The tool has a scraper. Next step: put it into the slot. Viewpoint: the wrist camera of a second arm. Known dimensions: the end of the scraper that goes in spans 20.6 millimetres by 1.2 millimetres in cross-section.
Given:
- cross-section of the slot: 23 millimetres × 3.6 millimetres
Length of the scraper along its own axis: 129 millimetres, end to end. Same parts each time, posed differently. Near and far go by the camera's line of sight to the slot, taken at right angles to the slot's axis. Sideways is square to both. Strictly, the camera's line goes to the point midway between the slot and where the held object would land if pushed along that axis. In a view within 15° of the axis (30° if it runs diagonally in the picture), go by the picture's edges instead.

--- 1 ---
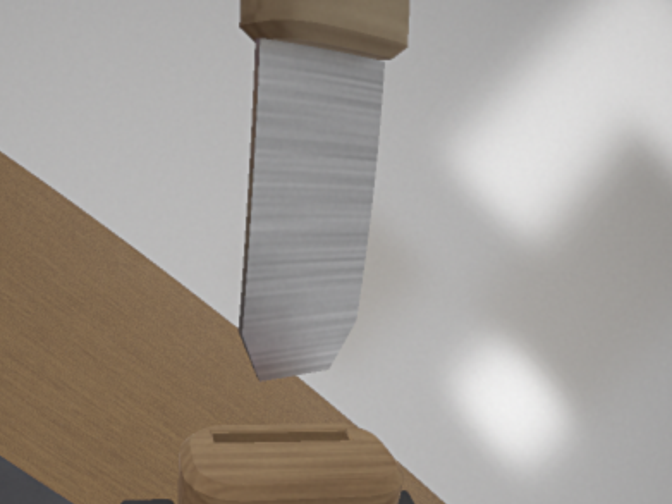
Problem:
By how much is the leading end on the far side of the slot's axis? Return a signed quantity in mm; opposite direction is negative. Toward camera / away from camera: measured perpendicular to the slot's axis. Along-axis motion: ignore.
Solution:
-2.0
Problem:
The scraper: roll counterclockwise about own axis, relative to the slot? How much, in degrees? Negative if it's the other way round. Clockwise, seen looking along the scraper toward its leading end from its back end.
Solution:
+20
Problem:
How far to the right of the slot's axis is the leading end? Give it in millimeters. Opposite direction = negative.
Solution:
+0.8

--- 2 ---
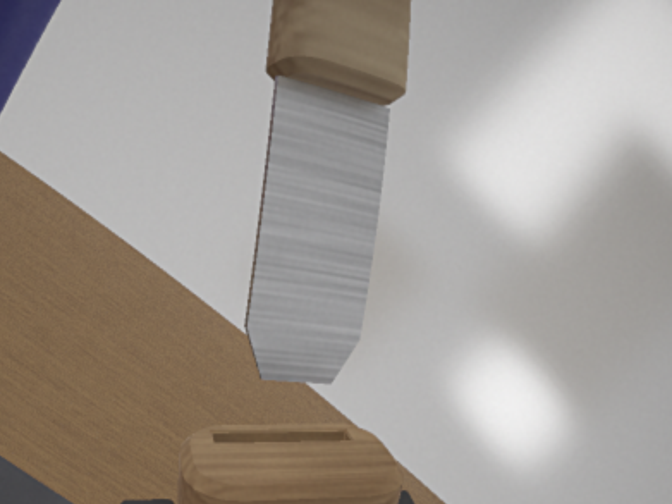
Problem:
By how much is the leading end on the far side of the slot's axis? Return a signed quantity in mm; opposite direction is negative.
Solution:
+2.9
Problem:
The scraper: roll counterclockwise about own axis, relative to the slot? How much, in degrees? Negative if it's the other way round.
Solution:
+10
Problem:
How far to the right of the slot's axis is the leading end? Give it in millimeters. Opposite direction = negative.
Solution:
+1.3

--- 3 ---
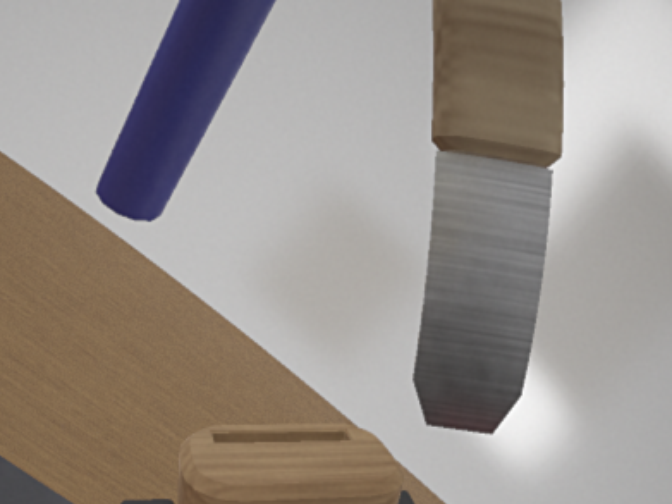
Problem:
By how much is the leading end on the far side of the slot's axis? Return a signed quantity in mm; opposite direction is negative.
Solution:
+14.9
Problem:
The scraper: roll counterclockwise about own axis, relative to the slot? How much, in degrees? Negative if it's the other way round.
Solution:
-22
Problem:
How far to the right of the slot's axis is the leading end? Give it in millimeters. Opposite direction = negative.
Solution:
+30.1

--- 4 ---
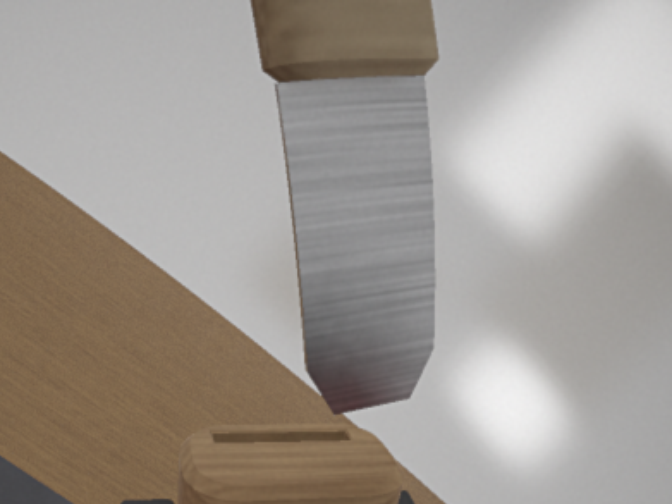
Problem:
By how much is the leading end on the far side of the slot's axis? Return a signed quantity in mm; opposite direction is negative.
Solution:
-2.0
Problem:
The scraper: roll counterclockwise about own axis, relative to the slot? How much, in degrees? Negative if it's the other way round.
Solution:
+3
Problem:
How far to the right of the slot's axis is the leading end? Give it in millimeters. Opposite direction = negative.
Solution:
+13.4
